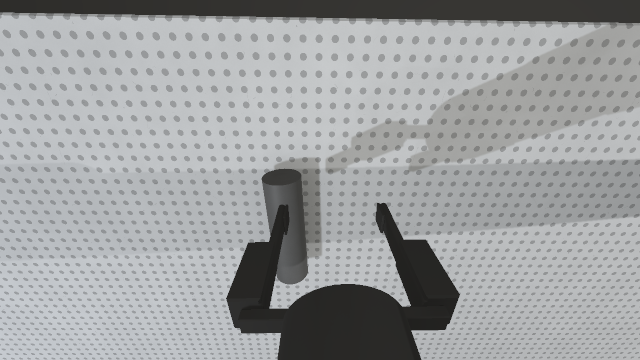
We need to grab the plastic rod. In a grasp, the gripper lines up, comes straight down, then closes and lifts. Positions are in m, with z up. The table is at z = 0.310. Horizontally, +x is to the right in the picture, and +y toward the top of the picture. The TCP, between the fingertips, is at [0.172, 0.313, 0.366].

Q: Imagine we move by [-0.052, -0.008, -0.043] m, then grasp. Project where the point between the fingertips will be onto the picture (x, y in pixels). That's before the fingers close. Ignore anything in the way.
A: [278, 194]

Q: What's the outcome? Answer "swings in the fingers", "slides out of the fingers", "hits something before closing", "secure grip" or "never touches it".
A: secure grip

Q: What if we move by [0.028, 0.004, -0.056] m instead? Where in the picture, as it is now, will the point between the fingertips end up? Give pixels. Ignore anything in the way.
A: [357, 177]

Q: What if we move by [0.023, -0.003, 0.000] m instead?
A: [360, 215]
